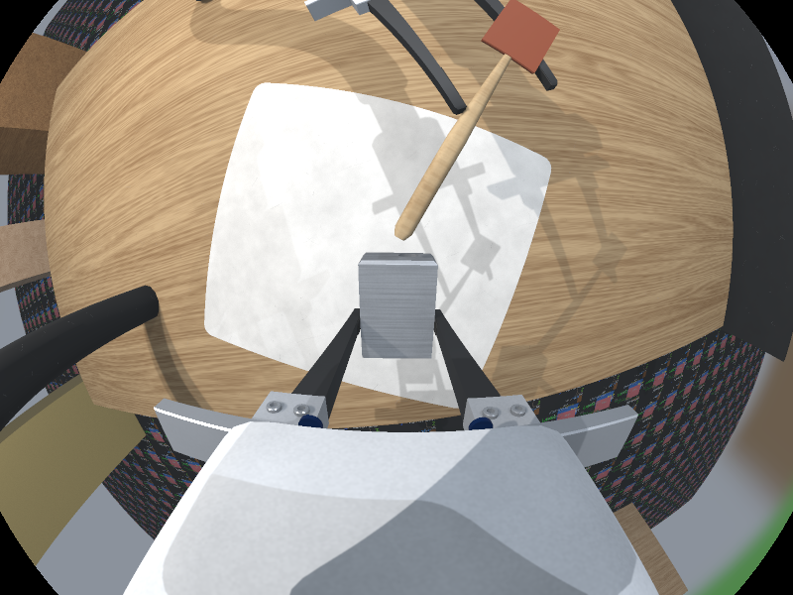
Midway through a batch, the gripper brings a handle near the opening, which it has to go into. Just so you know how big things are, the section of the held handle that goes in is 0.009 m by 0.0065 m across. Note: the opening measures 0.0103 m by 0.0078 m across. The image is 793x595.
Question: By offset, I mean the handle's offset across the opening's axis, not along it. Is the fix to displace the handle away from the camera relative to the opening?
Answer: Yes
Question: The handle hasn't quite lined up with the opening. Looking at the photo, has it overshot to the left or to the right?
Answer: It has overshot to the left.
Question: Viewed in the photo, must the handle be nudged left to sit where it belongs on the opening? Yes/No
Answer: No
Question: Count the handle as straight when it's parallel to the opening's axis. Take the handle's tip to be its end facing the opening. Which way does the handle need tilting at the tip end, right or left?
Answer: Right
